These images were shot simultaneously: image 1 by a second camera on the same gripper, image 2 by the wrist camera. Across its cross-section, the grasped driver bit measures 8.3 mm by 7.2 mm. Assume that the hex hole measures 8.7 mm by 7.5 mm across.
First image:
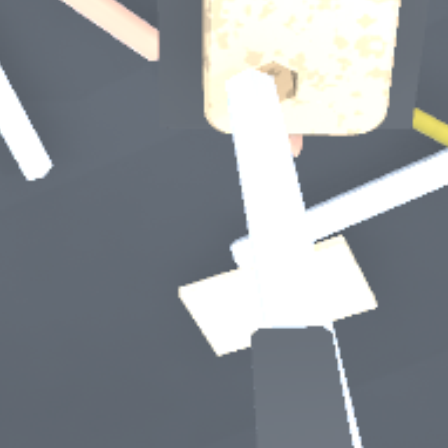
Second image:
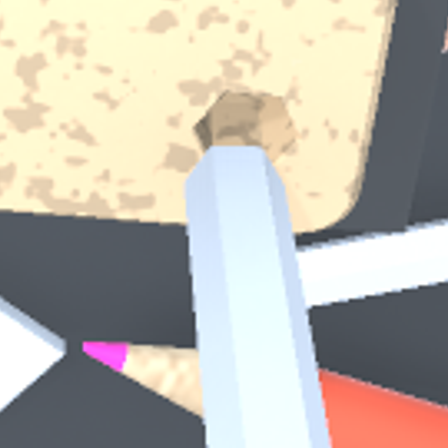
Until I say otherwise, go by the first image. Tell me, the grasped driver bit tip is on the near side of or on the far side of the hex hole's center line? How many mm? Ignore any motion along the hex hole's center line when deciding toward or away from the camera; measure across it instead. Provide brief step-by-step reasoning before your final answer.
The first image: leading end at (249, 87), hex hole at (271, 85)
The second image: leading end at (233, 180), hex hole at (246, 134)
Let g be the gap along the axis, d the offset away from the first image's camera, and s the offset to the right in the first image
s ≈ -3.4 mm
In the first image it looks -0.1 mm out along the axis: 0.6 g + 0.8 d + 0.01 s = -0.1
In the second image it looks -1.5 mm across the axis (right is positive): 1.0 d + 0.09 s = -1.5
Solving: g = 1.5 mm, d = -1.2 mm
=> 1.2 mm to the near side
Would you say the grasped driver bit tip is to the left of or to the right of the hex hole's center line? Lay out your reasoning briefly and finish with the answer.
Leading end at (249, 87), hex hole at (271, 85)
Gap along the axis ≈ 1.6 mm
Pushed straight in, it lands at (249, 81)
Its miss has a component of 21.9 px left
Scale that way ≈ 6.44 px/mm
Offset = 21.9 / 6.44 = 3.4 mm
=> left
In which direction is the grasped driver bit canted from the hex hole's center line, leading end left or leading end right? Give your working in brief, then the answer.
Leading end at (249, 87)
30 mm back along its center line: (278, 233)
If it were straight, that would be at (265, 232)
The difference has a component of 13.7 px right
At about 7.94 px/mm, that's 13.7 / 7.94 = 1.7 mm
Its back end leans asin(1.7 / 30) = 3° that way, so its leading end points left
=> left
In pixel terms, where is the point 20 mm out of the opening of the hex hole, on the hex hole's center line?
(284, 174)
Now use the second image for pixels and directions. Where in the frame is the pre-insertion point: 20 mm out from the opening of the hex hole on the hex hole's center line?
(266, 297)
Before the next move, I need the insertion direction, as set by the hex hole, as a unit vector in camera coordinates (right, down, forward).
[0.03, -0.44, 0.90]
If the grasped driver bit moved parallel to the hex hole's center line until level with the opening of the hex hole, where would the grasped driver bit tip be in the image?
(232, 168)
